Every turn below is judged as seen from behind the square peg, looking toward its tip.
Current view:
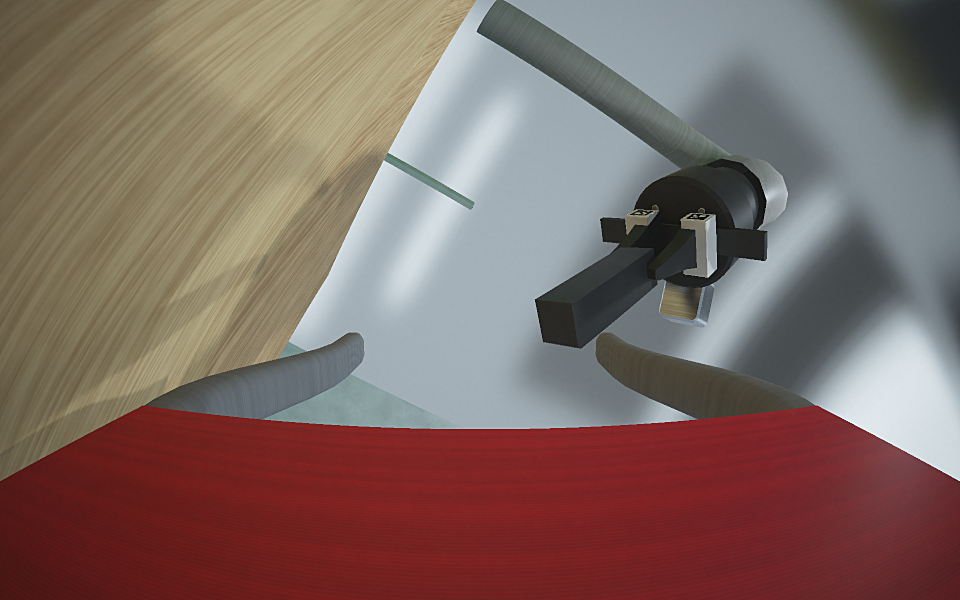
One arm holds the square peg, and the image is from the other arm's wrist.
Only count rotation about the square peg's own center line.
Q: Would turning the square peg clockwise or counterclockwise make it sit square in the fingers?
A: Counterclockwise
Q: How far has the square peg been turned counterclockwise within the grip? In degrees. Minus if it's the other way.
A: -4
